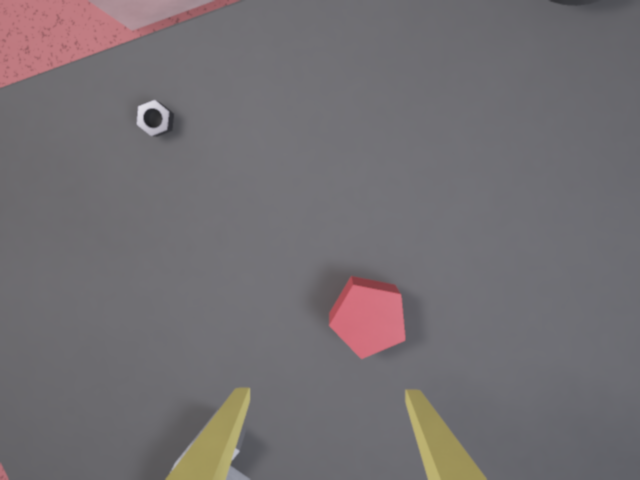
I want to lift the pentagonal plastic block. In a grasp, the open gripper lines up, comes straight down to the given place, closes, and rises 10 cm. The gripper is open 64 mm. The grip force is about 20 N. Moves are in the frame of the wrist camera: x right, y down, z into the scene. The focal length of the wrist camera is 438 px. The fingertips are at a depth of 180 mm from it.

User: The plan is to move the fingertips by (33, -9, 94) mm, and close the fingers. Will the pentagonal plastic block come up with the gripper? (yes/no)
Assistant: no
